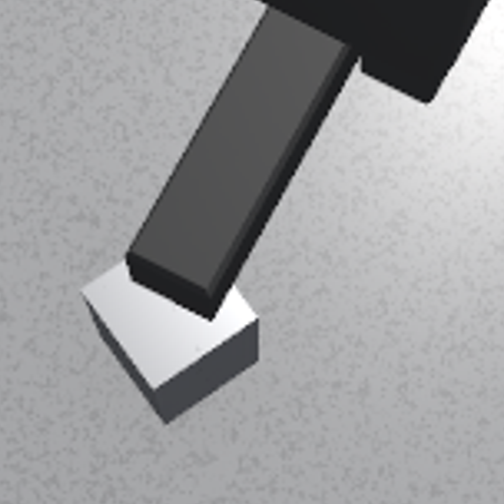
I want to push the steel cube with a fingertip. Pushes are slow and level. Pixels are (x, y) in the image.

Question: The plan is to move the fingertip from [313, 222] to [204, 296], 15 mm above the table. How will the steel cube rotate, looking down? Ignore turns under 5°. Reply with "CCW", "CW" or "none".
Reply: none
